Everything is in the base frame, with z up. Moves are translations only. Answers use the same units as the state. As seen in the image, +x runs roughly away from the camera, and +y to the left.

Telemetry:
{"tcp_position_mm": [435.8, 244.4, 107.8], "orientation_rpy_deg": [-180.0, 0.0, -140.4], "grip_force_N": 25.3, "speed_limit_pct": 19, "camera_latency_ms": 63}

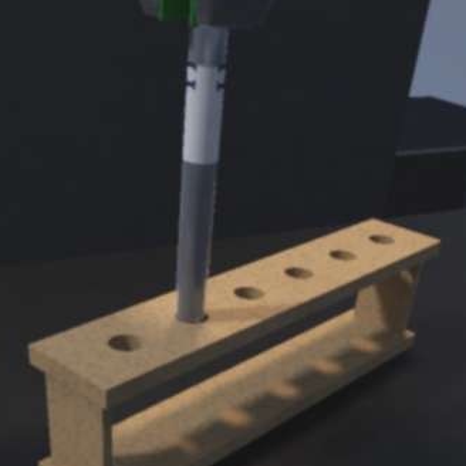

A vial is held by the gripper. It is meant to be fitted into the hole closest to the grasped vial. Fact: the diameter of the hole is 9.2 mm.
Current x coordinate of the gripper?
435.8 mm

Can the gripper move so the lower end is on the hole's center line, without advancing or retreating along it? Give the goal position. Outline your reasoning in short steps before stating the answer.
Now at [435.8, 244.4, 107.8]
Move by [0.6, -0.6, 0.0]
x: 435.8 + 0.6 = 436.4
y: 244.4 - 0.6 = 243.8
z: 107.8 + 0.0 = 107.8
Answer: [436.4, 243.8, 107.8]

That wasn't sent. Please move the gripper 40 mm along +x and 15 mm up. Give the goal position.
[475.8, 244.4, 122.8]

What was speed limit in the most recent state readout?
19%
